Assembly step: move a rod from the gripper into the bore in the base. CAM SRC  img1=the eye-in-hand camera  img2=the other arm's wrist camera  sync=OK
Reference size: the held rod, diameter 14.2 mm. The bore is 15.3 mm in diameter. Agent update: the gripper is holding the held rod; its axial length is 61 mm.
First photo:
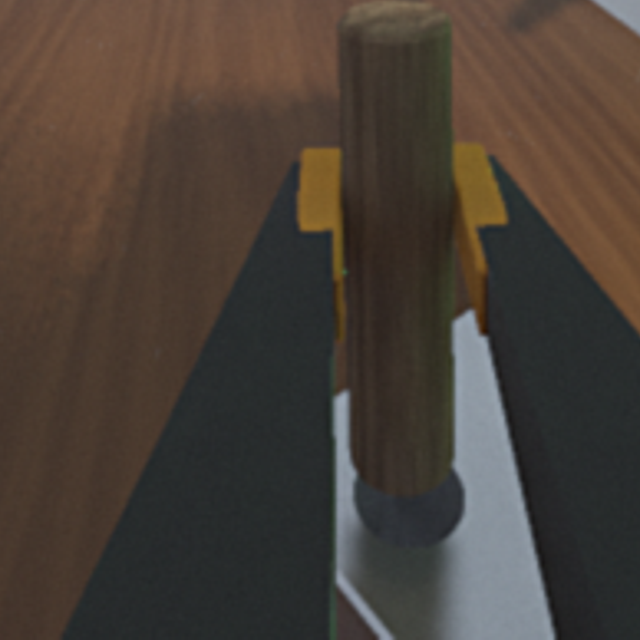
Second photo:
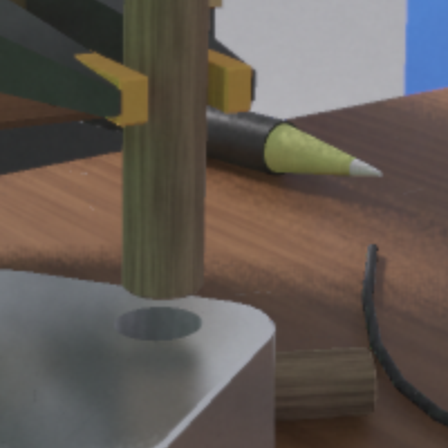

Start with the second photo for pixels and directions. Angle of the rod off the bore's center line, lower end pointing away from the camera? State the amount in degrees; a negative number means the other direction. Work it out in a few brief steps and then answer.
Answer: Lower end at (162, 286)
30 mm back along its center line: (165, 118)
If it were straight, that would be at (161, 119)
The difference has a component of 0.4 px further from the camera
At about 1.54 px/mm, that's 0.4 / 1.54 = 0.3 mm
Its top leans asin(0.3 / 30) = 1° that way, so its lower end points nearer to the camera
Answer: -1
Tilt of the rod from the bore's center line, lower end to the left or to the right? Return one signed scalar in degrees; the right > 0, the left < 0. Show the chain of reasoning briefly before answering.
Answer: Lower end at (162, 286)
30 mm back along its center line: (165, 118)
If it were straight, that would be at (161, 119)
The difference has a component of 3.8 px to the right
At about 5.95 px/mm, that's 3.8 / 5.95 = 0.6 mm
Its top leans asin(0.6 / 30) = 1° that way, so its lower end points to the left
Answer: -1
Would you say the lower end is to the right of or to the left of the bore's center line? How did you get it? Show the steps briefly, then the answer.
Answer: Lower end at (162, 286), bore at (158, 323)
Gap along the axis ≈ 6.4 mm
Pushed straight in, it lands at (162, 321)
Its miss has a component of 4.5 px to the right
Scale that way ≈ 5.78 px/mm
Offset = 4.5 / 5.78 = 0.8 mm
Answer: right
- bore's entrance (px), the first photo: (408, 493)
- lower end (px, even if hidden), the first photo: (401, 453)
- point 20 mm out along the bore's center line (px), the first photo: (410, 359)
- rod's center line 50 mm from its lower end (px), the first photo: (395, 99)
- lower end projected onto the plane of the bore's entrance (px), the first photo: (401, 495)
